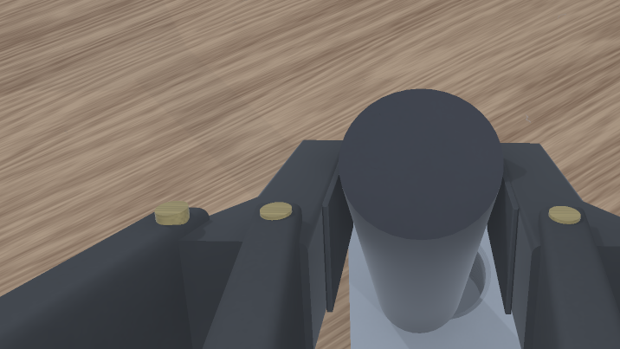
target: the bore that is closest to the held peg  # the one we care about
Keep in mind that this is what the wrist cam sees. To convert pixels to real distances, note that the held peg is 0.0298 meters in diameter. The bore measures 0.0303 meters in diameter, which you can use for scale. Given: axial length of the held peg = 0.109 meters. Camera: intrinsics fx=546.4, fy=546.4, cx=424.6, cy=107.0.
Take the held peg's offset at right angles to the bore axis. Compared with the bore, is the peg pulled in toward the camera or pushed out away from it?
Pulled in

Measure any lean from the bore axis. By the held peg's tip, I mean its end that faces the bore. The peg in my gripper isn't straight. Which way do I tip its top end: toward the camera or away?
Away from the camera.

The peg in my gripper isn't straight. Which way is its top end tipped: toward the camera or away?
Toward the camera.

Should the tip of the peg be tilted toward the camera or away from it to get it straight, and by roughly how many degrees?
Toward the camera, 6.8°

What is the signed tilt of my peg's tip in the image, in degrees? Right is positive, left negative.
-2.4°

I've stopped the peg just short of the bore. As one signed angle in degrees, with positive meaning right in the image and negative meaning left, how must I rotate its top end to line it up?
-2.4°

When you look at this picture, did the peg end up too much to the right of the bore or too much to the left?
left

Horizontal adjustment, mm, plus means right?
9.5 mm

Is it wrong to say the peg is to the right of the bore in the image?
Yes
